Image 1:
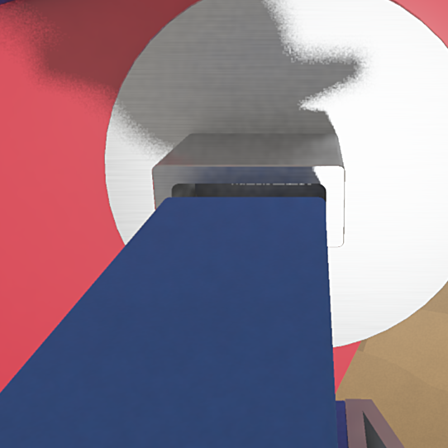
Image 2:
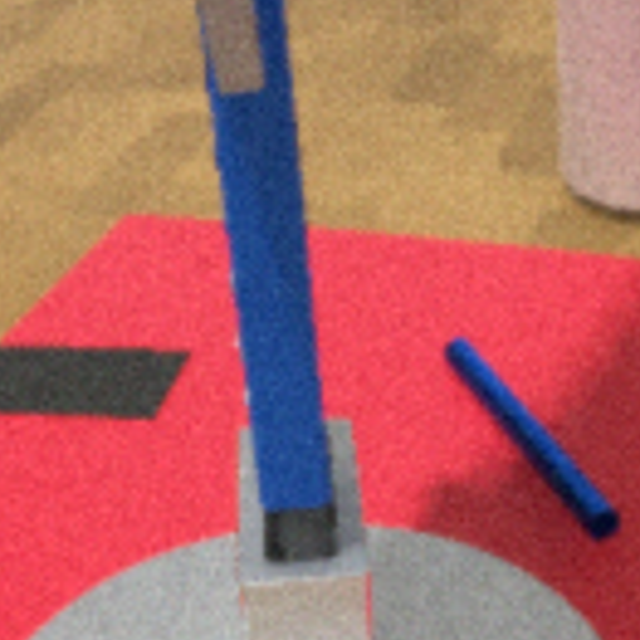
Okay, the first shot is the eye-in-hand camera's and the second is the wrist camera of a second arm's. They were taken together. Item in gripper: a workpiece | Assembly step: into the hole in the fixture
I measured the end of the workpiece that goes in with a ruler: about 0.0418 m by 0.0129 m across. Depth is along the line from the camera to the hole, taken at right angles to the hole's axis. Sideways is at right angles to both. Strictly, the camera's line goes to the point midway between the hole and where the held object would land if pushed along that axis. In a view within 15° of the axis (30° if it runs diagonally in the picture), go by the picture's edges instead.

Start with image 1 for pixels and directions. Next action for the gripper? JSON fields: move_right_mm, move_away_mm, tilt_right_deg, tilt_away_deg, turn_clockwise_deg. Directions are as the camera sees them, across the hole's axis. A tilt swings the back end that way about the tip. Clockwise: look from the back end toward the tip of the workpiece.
{"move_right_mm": 0.0, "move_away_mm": 0.0, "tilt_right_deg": 0, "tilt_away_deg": 0, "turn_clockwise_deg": 0}
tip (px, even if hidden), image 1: (245, 219)
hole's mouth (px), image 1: (249, 207)
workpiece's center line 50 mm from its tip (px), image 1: (214, 307)
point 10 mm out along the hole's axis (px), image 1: (245, 218)
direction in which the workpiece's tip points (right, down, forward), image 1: [0.00, -0.30, 0.95]
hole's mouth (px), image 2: (298, 494)
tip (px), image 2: (293, 448)
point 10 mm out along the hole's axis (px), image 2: (293, 450)
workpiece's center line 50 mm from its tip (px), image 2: (267, 206)
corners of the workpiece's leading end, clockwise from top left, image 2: (264, 397), (316, 392), (326, 506), (267, 511)
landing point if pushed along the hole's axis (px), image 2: (298, 494)
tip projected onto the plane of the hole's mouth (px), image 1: (249, 207)
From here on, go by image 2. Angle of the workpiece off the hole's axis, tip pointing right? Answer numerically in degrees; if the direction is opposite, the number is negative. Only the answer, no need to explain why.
0
